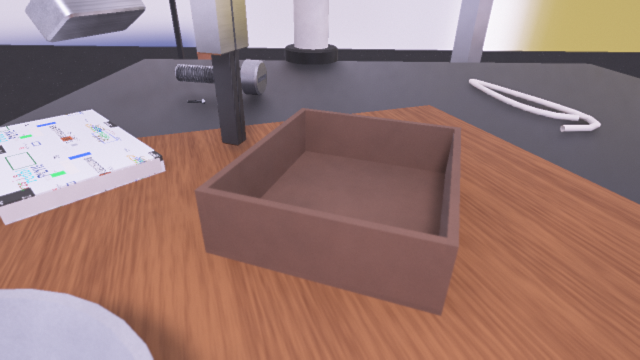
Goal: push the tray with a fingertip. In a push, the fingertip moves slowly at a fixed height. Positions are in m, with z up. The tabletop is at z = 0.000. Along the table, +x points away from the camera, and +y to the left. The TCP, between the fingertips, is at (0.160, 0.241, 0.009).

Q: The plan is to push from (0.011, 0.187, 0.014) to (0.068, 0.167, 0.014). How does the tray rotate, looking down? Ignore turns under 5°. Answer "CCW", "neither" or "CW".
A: neither
